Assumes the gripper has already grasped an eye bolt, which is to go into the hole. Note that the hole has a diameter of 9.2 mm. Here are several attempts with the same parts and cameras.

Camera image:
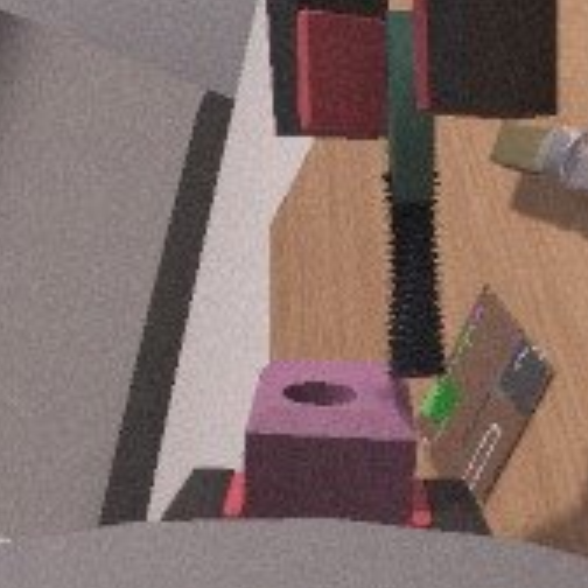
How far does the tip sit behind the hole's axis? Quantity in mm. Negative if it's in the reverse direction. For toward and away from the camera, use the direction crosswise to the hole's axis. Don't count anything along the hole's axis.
+7.0
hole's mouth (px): (319, 393)
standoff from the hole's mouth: 0.9 mm

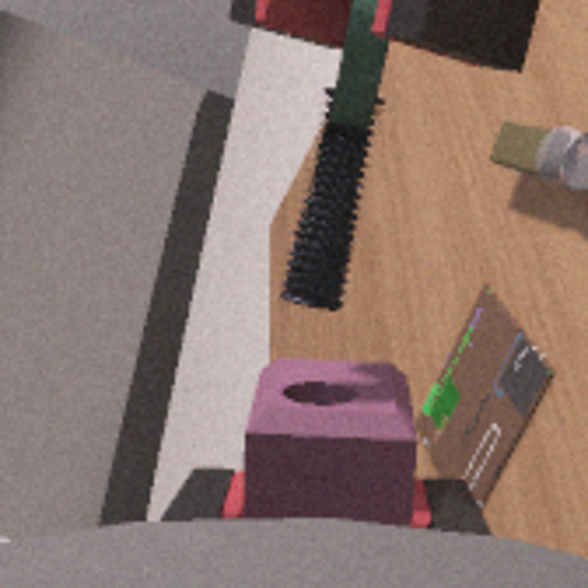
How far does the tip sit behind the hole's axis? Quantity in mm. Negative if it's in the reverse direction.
+1.2
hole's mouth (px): (319, 393)
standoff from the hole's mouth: 10.9 mm

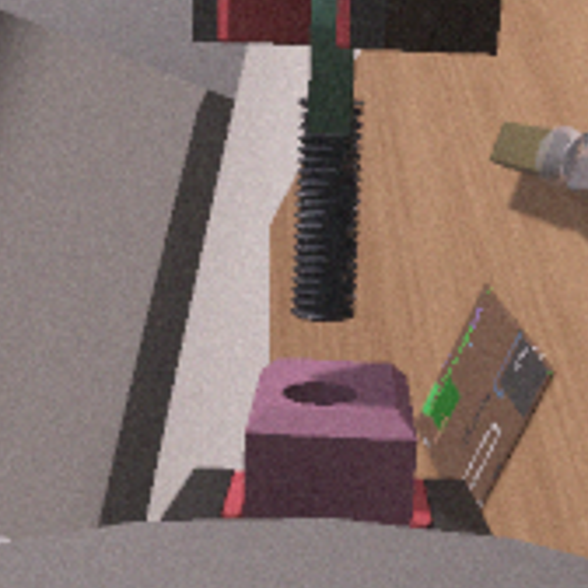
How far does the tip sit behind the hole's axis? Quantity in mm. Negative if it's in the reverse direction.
0.0
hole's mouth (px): (319, 393)
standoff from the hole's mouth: 9.8 mm

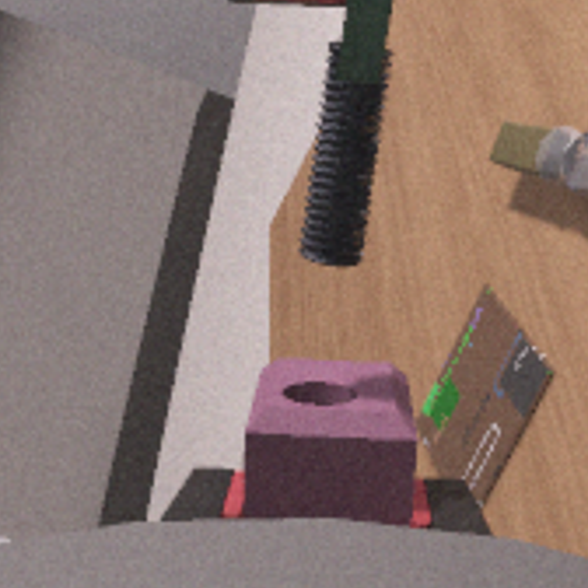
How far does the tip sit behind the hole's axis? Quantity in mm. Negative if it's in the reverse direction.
+2.8
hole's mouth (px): (319, 393)
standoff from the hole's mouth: 16.2 mm
